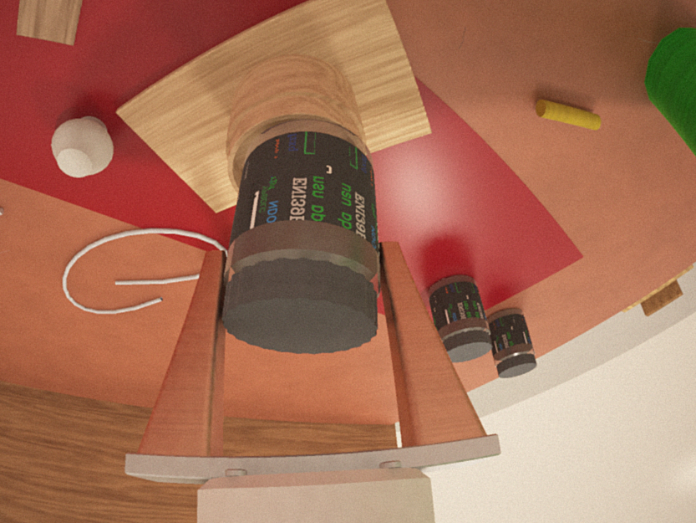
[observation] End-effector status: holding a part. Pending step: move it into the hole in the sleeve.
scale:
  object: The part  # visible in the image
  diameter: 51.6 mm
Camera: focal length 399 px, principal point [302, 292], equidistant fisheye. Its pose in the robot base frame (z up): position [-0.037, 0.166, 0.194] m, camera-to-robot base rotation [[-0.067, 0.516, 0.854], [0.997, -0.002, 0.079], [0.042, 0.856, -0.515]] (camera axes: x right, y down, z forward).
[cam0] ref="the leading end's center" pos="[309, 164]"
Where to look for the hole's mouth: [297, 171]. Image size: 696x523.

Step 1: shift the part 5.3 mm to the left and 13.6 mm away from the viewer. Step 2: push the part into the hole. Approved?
Not yet. Tilt the part's rear end 6 degrees to the right and 5 degrees toward the viewer, pivoting on its leading end. Then make that move, and push it straight in.
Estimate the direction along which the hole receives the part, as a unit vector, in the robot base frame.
[0.00, 0.00, -1.00]
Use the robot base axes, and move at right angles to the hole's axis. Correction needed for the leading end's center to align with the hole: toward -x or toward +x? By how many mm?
+x, 14.2 mm
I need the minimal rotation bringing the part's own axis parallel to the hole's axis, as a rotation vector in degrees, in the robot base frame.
[-5, -5, 0]
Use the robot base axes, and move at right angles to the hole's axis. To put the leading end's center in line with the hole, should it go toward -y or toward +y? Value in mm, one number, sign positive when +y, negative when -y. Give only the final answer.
-3.6
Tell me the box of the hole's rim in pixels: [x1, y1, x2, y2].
[232, 118, 361, 214]
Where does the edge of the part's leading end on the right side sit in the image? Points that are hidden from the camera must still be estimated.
[367, 166]
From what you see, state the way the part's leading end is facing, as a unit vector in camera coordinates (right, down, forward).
[0.05, -0.90, 0.44]
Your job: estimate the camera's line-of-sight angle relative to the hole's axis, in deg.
42 degrees
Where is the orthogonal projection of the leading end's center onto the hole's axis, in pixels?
[298, 189]
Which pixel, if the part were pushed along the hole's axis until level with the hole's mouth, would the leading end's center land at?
[307, 146]
